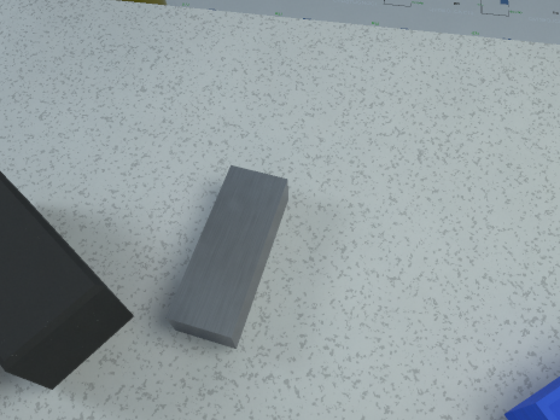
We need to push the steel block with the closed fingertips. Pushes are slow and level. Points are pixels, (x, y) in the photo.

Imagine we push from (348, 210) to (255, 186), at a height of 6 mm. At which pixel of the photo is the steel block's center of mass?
(233, 252)

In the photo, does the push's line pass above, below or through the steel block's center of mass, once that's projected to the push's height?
Above it

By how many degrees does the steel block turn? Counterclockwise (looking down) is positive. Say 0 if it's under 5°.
24
